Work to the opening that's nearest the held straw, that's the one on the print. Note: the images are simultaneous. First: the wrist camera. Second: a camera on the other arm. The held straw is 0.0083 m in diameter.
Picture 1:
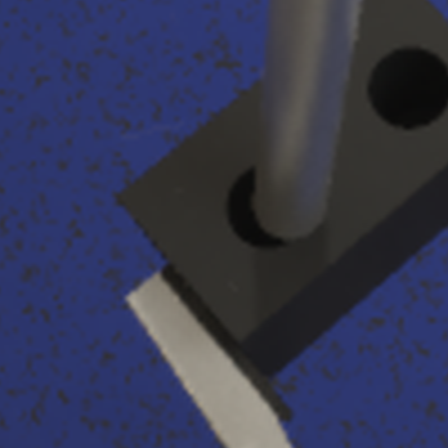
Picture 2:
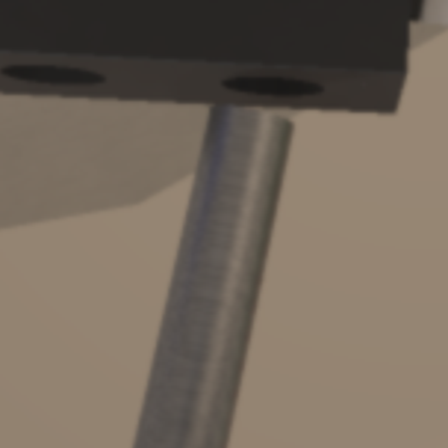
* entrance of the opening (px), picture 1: [270, 205]
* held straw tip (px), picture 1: [290, 203]
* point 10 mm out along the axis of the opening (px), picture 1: [260, 186]
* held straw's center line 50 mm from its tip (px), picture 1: [307, 61]
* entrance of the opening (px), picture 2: [272, 86]
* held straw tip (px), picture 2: [252, 117]
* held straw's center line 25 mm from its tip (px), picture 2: [193, 388]
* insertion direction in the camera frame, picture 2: [0.04, -0.95, 0.29]
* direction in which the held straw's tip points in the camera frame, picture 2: [0.17, -0.93, 0.33]
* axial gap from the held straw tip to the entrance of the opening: 3.4 mm
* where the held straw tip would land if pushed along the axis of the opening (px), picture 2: [255, 81]
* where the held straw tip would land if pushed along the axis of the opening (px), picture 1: [293, 209]
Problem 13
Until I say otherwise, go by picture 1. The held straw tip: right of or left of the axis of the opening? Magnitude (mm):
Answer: right, 2.7 mm
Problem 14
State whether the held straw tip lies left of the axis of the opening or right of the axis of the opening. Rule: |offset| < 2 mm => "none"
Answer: right
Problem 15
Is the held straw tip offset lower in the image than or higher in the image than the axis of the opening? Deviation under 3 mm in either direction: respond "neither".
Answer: neither
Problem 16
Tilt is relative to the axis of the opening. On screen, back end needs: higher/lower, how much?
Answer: Lower, 4°
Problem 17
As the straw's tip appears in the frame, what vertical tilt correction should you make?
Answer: Tip tilted up
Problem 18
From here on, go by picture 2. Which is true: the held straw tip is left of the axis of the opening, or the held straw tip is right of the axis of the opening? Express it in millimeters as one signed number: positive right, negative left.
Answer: -1.8
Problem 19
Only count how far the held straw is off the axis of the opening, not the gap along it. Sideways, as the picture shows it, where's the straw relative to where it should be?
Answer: Too far left
